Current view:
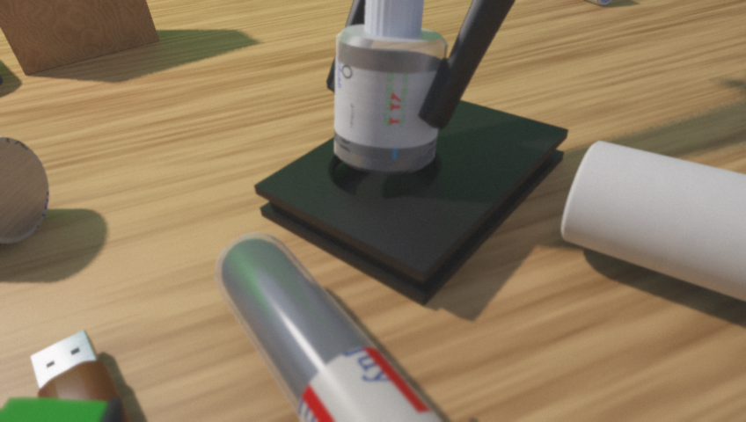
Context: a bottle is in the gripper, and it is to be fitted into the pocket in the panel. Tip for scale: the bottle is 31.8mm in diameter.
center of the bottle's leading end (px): (383, 156)

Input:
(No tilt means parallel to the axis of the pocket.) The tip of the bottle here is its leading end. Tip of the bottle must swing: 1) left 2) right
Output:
2

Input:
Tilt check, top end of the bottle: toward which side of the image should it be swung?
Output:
Left
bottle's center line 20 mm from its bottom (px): (388, 94)
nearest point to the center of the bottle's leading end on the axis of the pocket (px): (384, 157)
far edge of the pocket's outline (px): (383, 138)
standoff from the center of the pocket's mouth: 0.28 cm
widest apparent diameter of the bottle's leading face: 87 px
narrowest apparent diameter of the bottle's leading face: 34 px

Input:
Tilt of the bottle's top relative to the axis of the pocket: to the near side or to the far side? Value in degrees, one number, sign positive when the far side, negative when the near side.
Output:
+9
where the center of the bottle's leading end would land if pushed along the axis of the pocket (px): (384, 163)
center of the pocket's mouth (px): (384, 164)
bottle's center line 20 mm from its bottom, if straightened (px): (380, 98)
